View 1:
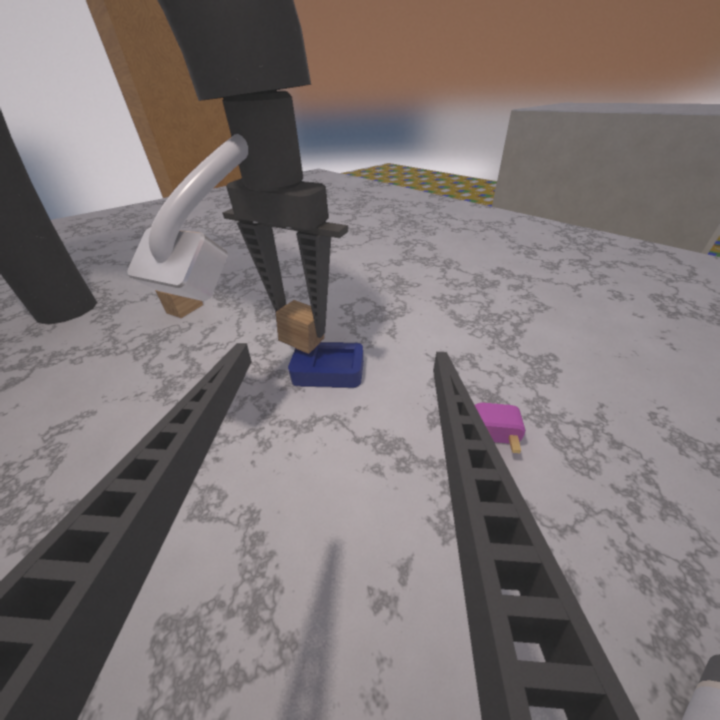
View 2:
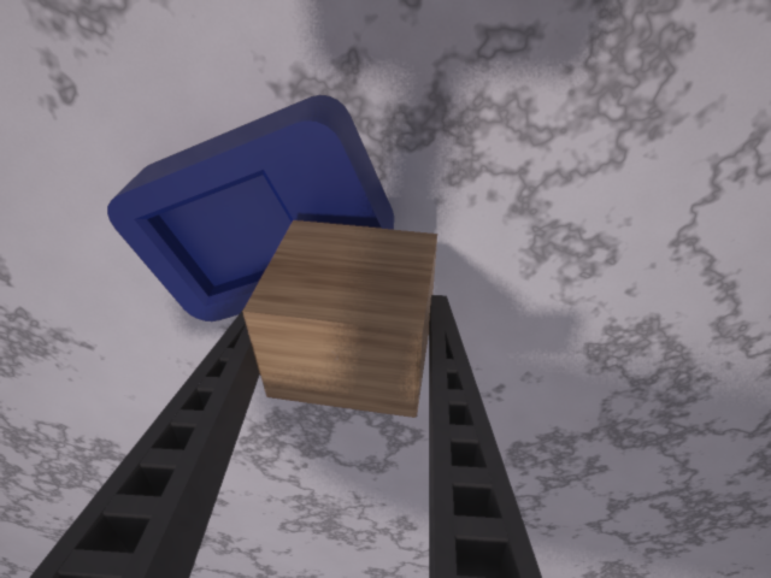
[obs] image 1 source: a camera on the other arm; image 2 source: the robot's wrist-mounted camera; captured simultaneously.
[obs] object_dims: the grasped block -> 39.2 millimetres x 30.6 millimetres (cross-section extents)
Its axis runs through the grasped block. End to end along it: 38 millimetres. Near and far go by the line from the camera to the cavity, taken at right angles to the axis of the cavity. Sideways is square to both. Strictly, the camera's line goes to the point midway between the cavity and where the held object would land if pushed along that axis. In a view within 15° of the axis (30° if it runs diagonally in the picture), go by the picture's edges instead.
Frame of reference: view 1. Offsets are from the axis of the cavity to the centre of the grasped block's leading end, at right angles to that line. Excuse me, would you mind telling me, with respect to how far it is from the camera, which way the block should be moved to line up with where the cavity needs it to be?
Nearer the camera
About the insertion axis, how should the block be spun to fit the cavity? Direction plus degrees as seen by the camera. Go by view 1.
CCW 22°
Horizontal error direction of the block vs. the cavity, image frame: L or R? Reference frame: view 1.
L
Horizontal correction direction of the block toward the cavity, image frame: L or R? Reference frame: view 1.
R
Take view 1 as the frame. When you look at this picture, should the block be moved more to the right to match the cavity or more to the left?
right
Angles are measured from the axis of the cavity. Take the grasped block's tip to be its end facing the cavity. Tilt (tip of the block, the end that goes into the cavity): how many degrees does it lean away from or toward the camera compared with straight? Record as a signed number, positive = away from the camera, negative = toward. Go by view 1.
2°
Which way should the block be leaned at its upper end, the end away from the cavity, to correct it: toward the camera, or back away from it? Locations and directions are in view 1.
Back away from it
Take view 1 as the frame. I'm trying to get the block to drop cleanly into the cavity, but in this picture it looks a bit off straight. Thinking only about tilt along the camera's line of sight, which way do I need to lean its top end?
Away from the camera
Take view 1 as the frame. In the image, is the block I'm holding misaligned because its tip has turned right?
No
